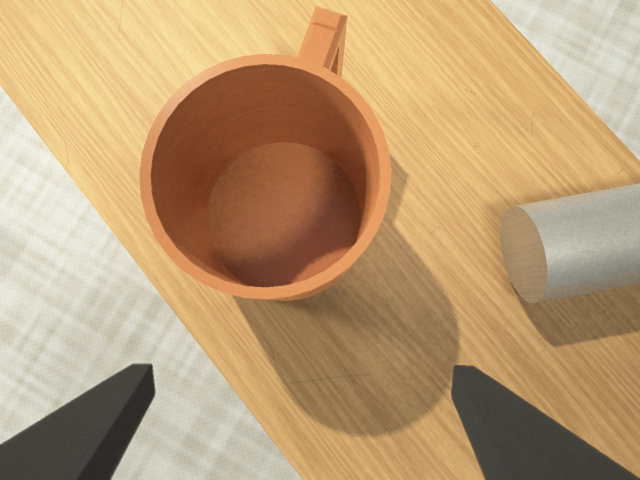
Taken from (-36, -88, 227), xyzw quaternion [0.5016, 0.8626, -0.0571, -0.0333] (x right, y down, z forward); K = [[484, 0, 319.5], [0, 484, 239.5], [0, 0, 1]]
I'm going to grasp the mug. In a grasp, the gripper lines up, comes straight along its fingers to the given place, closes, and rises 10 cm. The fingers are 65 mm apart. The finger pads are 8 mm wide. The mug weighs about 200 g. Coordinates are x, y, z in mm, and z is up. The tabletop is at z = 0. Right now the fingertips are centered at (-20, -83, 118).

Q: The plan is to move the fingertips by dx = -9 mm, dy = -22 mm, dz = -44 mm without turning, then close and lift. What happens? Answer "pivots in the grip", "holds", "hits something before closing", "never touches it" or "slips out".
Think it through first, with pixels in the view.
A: Open fingertips: (157, 296) and (365, 297)
Their height above the table: 74 mm
Way in: clear.
The fingers overlap it by 5 mm from their tips.
They meet a corner or a slope.
That's too steep for friction to hold.
Answer: slips out
